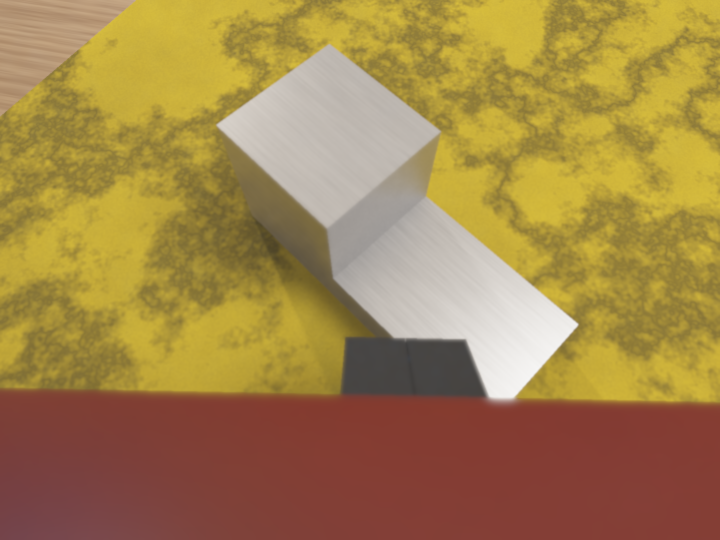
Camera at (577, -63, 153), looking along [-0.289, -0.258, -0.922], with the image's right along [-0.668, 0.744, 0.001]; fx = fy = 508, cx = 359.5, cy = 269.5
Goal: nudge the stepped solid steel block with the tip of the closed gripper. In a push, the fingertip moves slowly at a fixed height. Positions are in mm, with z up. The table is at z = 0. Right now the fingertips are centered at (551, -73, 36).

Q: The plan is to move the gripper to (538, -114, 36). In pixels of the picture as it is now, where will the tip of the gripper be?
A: (315, 222)

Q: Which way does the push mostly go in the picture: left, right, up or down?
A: up

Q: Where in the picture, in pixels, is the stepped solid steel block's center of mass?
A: (369, 221)

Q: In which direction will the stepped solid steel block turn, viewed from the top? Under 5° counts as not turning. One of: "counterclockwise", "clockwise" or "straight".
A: clockwise
